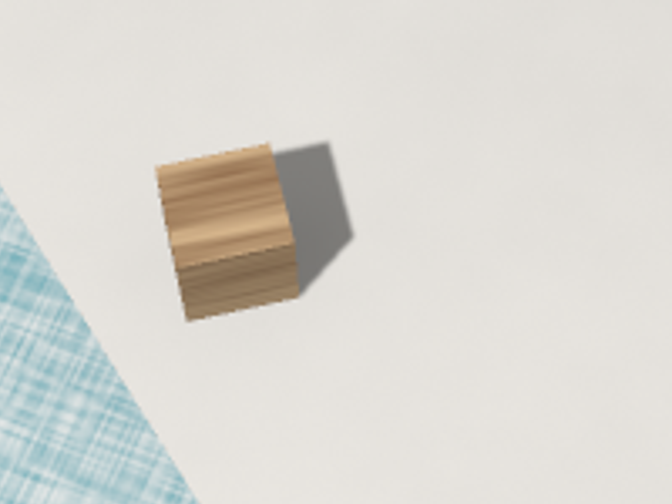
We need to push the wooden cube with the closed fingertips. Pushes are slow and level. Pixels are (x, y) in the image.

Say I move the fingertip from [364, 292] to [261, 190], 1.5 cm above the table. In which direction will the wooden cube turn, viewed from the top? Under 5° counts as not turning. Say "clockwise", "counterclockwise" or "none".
counterclockwise
